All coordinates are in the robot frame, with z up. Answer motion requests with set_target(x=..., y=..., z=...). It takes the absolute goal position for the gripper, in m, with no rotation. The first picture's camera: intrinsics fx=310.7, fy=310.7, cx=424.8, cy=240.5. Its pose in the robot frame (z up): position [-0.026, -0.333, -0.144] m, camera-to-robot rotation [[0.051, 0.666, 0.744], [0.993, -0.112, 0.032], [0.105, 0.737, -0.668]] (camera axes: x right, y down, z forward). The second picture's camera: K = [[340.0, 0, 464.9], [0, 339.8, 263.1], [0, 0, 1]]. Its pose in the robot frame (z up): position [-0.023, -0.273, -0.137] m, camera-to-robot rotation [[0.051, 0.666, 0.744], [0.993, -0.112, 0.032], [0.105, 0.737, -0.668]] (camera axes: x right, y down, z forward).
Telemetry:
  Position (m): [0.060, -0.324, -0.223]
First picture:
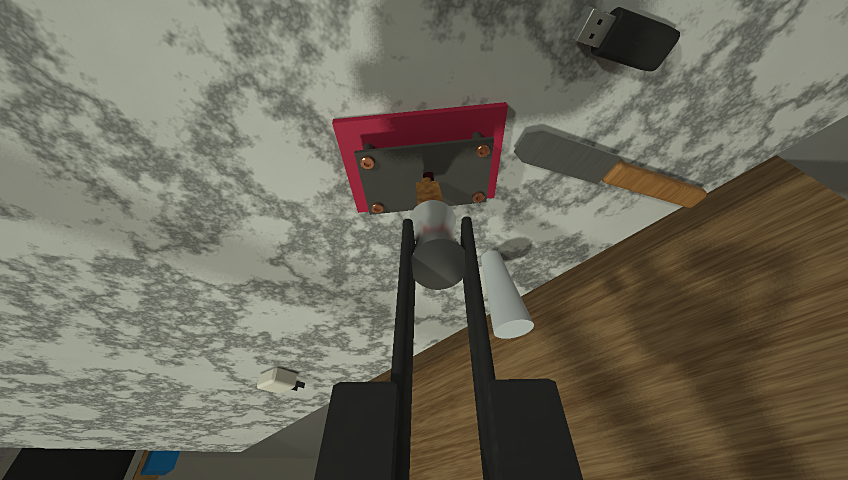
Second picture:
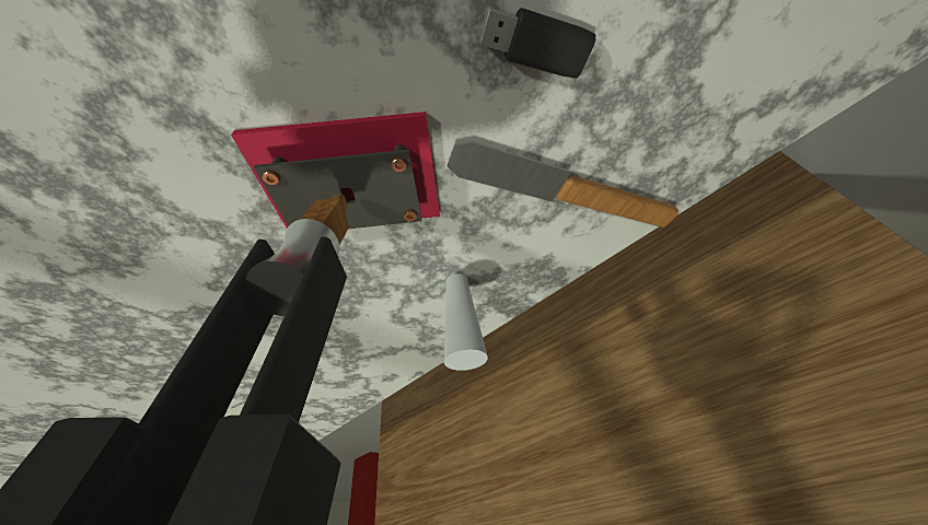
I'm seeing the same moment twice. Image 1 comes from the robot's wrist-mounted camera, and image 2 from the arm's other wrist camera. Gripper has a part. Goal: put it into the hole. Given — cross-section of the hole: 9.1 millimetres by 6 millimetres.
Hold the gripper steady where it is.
set_target(x=0.060, y=-0.324, z=-0.223)

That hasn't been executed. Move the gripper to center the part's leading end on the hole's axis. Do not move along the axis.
set_target(x=0.062, y=-0.322, z=-0.223)
